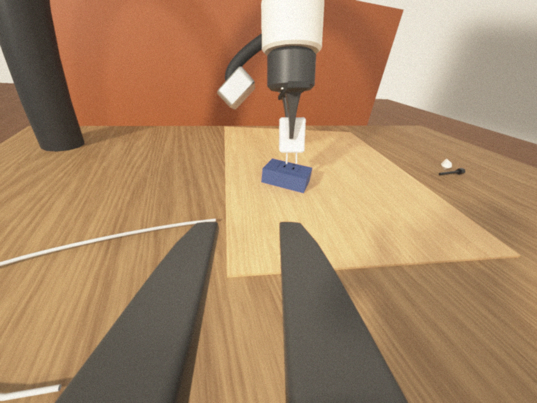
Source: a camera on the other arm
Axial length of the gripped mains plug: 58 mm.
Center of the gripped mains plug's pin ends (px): [291, 163]
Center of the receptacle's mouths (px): [289, 167]
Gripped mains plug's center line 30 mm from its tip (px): [291, 140]
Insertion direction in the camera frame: [-0.09, 0.83, 0.55]
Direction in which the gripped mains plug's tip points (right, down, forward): [0.01, 0.95, 0.31]
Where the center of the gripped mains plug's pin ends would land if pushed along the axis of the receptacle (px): [290, 169]
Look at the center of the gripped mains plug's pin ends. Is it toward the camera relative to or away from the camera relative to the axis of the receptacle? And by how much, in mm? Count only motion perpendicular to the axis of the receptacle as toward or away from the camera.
Unclear from this view: probably between 17.0 mm toward and 3.0 mm toward. A closer look or another angle would help.
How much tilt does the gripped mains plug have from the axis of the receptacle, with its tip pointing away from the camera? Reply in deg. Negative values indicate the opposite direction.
-14
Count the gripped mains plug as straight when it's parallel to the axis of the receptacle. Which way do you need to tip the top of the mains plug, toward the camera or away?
toward
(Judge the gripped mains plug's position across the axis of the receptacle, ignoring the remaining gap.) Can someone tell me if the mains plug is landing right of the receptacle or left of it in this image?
It's landing right of it.
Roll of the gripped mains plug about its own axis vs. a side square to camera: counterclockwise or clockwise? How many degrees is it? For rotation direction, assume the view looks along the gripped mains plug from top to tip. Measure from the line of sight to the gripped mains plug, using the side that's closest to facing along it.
Can't tell exactly from this view: somewhere between 5 deg clockwise and 39 deg counterclockwise. I'd look again from closer, or from another side.
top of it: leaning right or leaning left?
left
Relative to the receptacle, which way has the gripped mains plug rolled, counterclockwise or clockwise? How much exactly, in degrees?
Can't tell exactly from this view: probably between 1 deg clockwise and 43 deg counterclockwise. A closer look or another angle would help.
